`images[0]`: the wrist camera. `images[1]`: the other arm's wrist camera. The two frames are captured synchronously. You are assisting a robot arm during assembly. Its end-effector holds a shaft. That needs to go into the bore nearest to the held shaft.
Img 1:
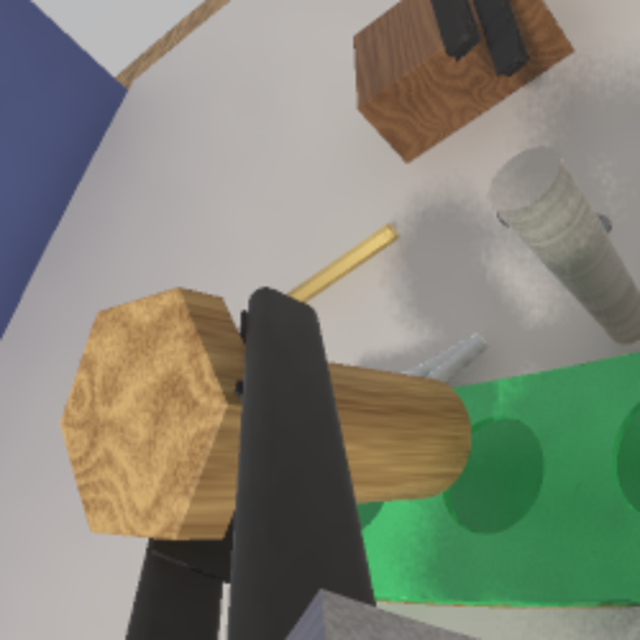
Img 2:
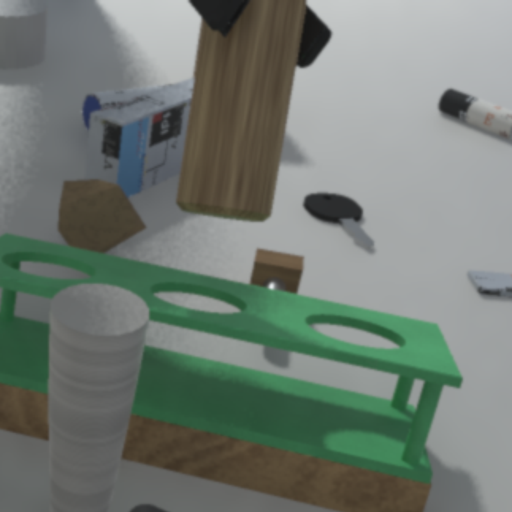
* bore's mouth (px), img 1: x=491, y=474
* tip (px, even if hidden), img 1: x=423, y=438
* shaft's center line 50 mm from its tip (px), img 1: x=260, y=428
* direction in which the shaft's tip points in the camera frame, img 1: [0.73, 0.25, 0.64]
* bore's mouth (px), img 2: x=198, y=297
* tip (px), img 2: x=222, y=216
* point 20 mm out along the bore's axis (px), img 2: x=211, y=229
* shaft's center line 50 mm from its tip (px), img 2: x=251, y=29
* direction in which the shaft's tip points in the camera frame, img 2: [-0.14, 0.98, 0.15]
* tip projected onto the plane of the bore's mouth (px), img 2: x=204, y=301
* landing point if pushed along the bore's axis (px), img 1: x=483, y=460

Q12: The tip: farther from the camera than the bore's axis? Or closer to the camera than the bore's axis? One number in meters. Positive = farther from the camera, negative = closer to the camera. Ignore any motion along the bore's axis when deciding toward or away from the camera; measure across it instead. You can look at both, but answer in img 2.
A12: -0.004

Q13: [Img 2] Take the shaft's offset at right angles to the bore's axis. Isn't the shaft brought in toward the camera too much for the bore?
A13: Yes

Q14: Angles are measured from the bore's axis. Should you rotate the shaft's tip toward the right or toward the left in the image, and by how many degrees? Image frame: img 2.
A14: Toward the left, 2°

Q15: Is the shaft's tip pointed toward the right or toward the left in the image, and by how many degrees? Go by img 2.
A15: Toward the right, 2°

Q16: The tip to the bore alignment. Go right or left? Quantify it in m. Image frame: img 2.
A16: left, 0.002 m

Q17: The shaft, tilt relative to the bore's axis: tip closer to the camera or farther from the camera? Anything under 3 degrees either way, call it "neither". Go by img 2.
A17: closer

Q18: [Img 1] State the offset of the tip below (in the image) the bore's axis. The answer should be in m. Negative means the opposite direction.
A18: -0.003

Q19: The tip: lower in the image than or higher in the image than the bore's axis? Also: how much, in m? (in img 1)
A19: higher, 0.003 m
